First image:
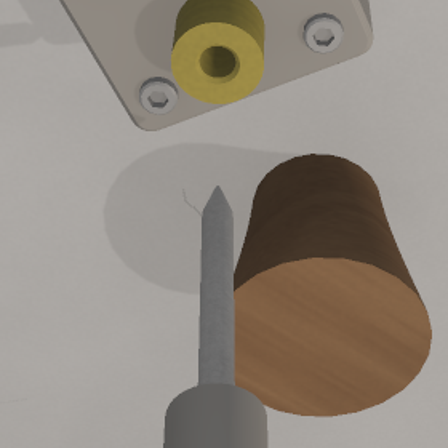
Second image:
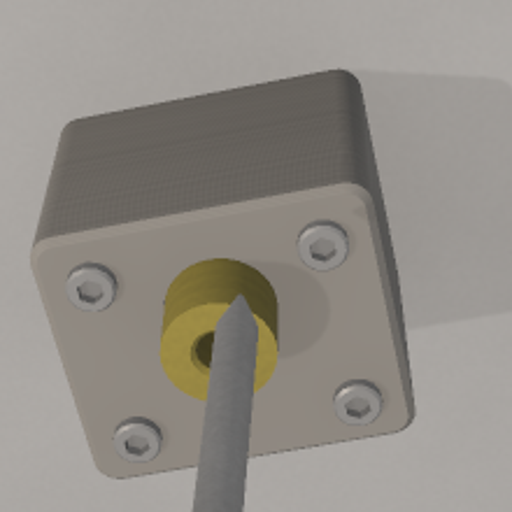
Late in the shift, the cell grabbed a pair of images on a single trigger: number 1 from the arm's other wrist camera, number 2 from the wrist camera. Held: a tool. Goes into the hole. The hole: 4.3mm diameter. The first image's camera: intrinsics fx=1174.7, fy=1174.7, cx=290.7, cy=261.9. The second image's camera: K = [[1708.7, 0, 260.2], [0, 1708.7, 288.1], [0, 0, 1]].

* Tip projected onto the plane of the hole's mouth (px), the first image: [220, 145]
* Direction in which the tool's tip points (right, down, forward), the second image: [0.04, -0.50, 0.86]
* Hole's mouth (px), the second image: [218, 353]
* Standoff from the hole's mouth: 8.8 mm
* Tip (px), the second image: [240, 297]
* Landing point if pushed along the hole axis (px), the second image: [242, 247]
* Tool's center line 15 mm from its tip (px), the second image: [230, 393]

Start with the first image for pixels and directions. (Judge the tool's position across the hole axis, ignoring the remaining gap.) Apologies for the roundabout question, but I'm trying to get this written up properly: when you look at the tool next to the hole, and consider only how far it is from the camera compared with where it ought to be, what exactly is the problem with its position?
It's too far from the camera
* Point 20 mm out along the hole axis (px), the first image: [209, 160]
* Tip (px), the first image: [217, 187]
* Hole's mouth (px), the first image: [217, 64]
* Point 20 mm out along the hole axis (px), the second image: [211, 482]

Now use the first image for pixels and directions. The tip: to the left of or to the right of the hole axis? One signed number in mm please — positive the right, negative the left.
1.1

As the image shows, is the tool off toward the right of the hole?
Yes

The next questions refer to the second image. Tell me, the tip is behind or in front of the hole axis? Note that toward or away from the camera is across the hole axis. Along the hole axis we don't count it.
In front
